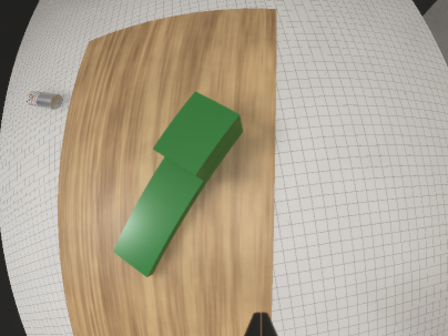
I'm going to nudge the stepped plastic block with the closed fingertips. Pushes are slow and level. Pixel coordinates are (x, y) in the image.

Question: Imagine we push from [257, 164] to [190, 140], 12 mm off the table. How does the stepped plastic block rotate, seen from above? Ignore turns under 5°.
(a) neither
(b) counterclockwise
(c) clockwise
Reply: b
